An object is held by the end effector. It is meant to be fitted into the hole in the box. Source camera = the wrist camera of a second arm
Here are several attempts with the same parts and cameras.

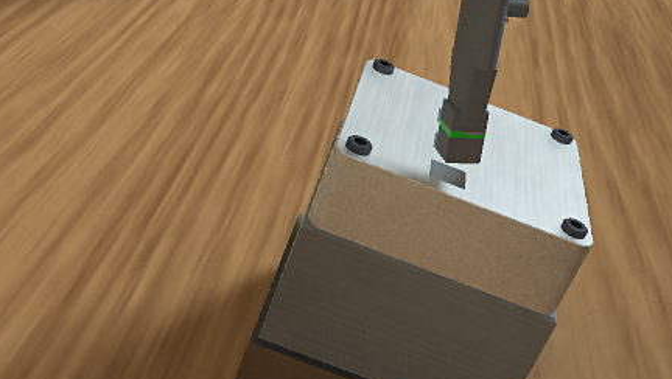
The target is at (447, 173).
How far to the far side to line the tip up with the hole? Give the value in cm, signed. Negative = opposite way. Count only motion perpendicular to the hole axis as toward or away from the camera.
0.43
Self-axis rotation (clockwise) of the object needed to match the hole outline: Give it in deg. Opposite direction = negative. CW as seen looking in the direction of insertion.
19

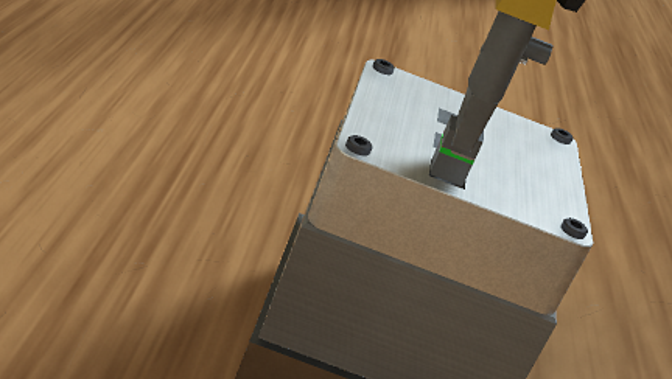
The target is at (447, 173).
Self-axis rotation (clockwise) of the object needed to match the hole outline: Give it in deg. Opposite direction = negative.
0

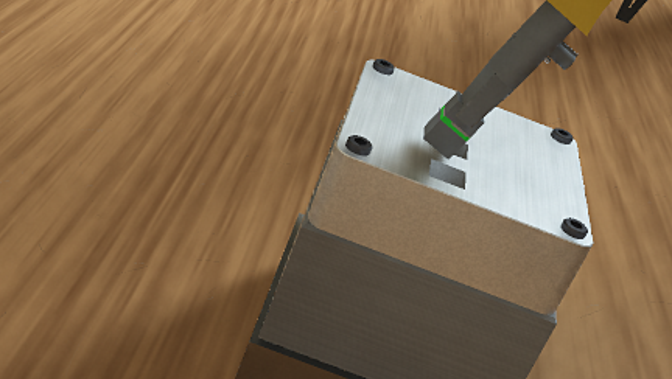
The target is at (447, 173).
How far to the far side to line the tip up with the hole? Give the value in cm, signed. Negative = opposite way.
-0.75
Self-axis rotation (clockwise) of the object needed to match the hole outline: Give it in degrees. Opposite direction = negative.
0

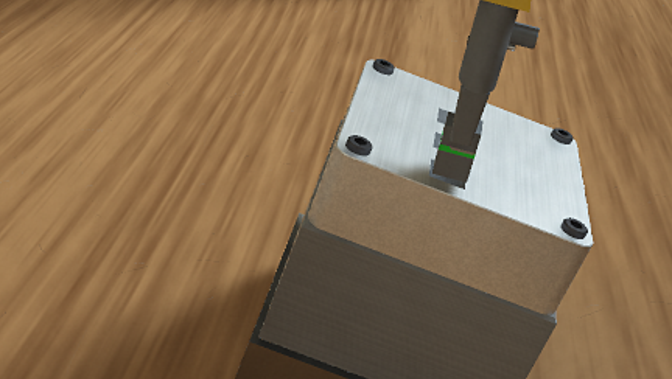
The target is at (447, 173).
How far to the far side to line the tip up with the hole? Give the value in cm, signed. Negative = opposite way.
0.32
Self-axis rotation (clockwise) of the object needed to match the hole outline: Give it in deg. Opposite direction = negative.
-2

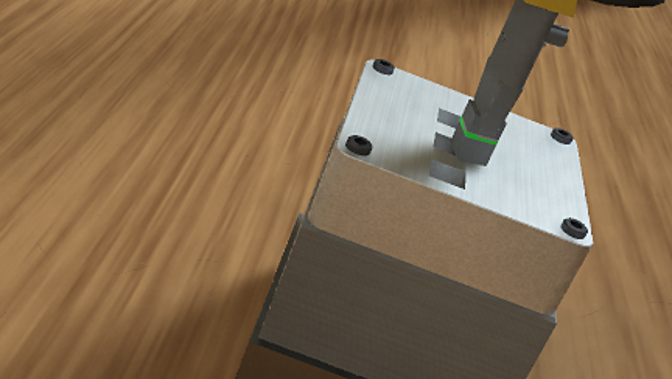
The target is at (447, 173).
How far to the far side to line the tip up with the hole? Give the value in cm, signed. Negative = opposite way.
-1.48
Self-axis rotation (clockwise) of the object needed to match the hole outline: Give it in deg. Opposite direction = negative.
14

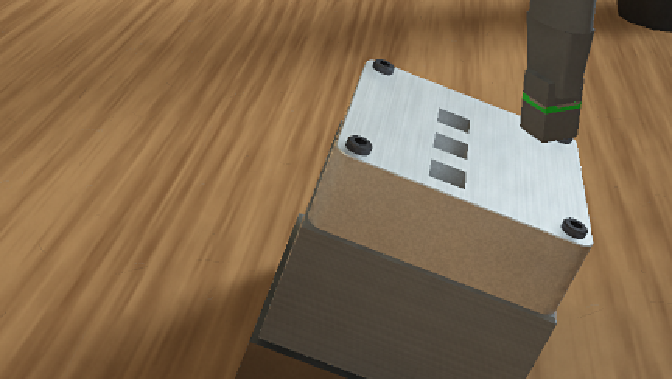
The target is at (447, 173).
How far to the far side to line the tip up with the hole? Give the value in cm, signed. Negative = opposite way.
2.39
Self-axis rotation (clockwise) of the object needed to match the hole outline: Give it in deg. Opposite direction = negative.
32

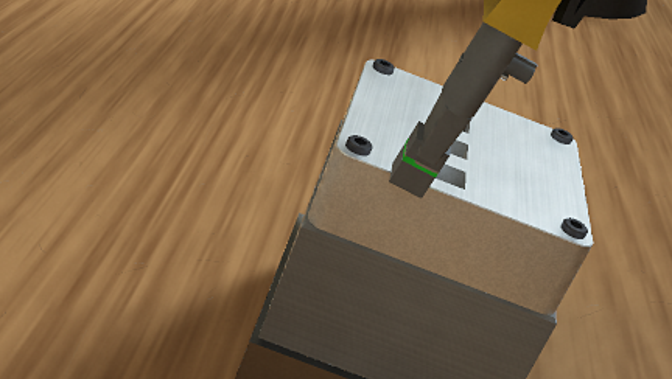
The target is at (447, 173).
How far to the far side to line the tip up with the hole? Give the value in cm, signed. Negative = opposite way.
1.59
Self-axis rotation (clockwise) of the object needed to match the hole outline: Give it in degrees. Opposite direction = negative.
1

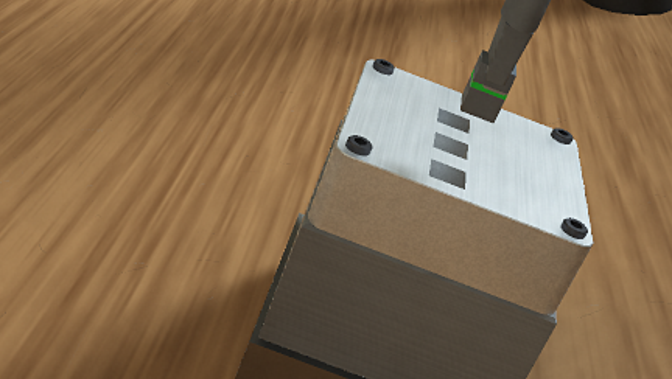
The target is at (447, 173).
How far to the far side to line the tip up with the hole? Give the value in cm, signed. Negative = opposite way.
0.00
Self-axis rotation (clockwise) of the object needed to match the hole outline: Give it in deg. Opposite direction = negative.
0
